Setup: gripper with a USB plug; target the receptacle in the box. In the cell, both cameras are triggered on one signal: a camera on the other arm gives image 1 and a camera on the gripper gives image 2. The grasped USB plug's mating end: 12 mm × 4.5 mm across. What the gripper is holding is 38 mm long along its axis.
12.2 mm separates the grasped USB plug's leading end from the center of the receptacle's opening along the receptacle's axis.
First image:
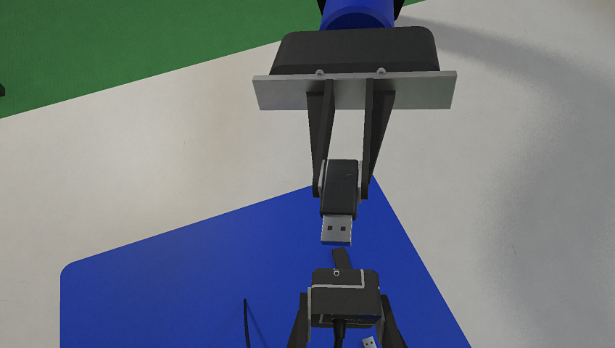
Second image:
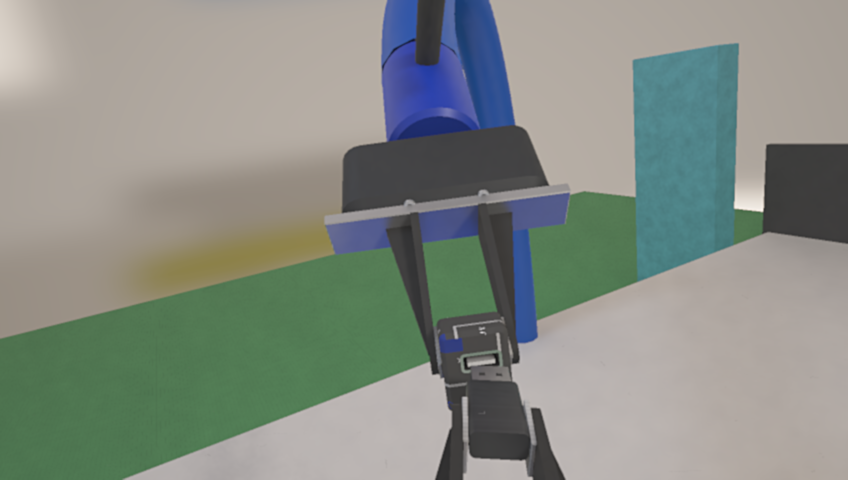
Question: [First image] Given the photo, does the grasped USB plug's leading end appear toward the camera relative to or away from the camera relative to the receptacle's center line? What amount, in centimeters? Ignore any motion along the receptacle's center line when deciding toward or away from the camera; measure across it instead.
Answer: Toward, 0.22 cm
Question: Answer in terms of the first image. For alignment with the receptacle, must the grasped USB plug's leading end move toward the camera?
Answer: No
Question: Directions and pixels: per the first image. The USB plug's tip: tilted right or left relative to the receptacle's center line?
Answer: Left
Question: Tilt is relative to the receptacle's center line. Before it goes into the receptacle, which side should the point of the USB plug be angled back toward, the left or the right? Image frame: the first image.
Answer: It should be angled back toward the right.
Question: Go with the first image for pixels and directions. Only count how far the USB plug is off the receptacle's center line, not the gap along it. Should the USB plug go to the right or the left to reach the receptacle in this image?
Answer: The right
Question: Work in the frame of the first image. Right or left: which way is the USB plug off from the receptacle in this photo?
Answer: It's off to the left.
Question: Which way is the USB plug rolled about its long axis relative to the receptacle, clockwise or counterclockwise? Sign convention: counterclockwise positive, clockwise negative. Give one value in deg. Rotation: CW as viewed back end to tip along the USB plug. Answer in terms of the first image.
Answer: -8
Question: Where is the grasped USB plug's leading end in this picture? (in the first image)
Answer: [335, 243]
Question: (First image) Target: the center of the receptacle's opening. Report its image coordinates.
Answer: [338, 275]
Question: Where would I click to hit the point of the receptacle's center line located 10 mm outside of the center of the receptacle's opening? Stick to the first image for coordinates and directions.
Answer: [338, 250]
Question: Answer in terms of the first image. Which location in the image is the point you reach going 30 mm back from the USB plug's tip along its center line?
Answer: [340, 179]
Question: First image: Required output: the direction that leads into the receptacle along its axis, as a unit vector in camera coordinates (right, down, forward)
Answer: [-0.02, 0.85, -0.52]
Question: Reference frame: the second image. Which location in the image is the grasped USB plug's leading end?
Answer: [489, 372]
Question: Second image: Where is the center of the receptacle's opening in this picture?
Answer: [481, 361]
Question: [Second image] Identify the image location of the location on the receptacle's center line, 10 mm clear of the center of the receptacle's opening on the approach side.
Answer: [485, 375]
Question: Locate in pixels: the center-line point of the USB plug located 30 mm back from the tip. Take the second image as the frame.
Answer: [496, 426]
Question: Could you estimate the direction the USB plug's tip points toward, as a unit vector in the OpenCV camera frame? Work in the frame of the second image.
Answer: [0.06, -0.22, 0.97]
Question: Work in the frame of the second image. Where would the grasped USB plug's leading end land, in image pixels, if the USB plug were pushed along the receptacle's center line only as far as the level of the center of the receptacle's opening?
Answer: [483, 355]
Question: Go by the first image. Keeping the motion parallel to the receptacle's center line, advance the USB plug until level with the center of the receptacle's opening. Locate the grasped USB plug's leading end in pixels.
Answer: [336, 274]
